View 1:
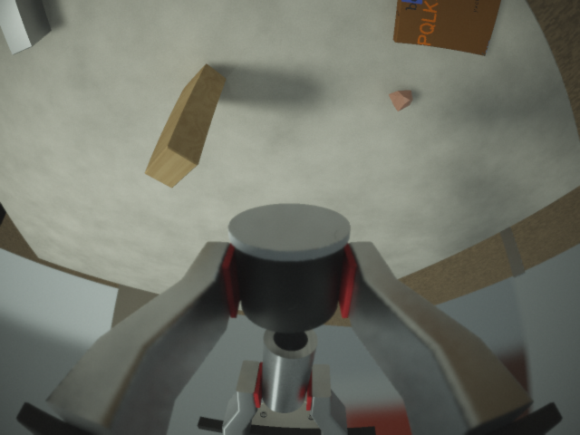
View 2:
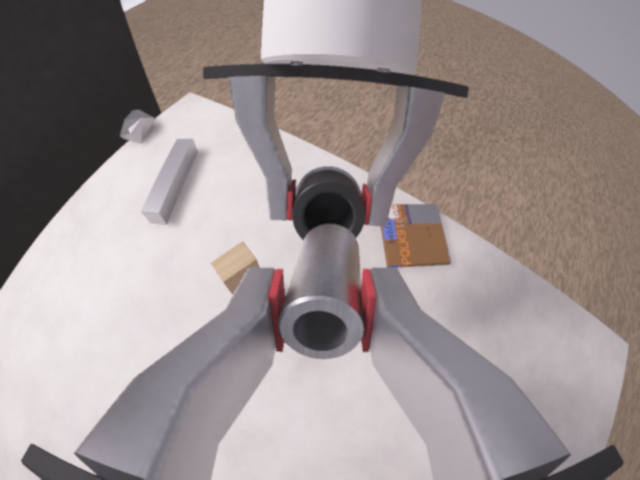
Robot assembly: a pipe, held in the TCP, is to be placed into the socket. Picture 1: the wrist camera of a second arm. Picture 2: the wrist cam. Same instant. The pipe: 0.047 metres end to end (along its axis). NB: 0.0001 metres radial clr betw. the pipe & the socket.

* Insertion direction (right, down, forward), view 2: [0.01, -0.43, 0.90]
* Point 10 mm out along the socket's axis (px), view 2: (329, 225)
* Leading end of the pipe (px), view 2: (330, 250)
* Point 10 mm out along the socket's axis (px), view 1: (289, 320)
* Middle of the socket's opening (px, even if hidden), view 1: (289, 300)
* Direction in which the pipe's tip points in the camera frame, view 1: [0.08, -0.92, -0.38]
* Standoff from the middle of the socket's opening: 24.8 mm
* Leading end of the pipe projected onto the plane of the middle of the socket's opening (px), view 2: (329, 227)
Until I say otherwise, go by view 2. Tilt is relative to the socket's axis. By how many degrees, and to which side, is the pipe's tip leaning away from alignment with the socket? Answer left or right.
4.5 degrees, right
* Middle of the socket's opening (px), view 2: (328, 217)
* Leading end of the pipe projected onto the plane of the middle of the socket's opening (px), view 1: (290, 292)
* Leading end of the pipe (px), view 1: (290, 338)
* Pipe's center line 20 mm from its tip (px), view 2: (327, 277)
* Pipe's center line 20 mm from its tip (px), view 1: (287, 366)
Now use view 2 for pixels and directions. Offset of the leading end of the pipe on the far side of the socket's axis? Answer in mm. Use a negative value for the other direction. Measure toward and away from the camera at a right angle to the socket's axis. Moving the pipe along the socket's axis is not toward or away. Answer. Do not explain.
4.9
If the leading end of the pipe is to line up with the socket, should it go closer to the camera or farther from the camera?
Closer
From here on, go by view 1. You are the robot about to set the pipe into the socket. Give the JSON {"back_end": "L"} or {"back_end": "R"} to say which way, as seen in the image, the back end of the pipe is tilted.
{"back_end": "L"}
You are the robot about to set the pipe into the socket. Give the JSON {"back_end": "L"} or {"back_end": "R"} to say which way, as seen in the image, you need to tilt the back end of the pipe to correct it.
{"back_end": "R"}
